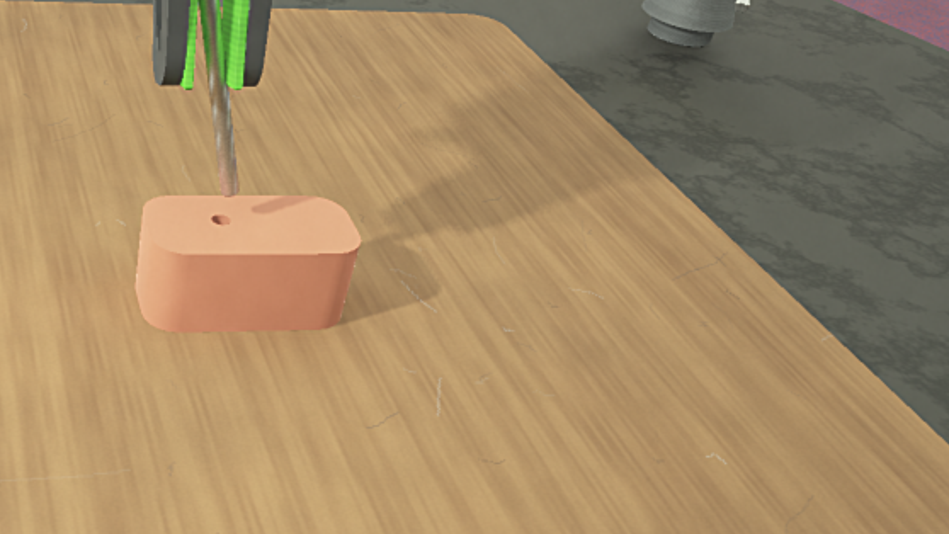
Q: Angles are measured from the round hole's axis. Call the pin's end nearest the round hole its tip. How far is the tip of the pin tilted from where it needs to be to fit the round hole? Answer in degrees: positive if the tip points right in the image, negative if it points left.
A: +14°
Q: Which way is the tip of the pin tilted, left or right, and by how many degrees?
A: Right, 14 degrees
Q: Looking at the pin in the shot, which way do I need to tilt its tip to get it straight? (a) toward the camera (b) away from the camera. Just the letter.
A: a
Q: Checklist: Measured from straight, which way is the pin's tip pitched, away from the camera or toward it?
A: The tip is pitched 2° away from the camera.
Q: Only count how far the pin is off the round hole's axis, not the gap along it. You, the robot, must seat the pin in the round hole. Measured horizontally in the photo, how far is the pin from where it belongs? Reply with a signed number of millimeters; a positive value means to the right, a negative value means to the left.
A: +1 mm
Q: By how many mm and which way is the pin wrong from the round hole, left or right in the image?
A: 1 mm right
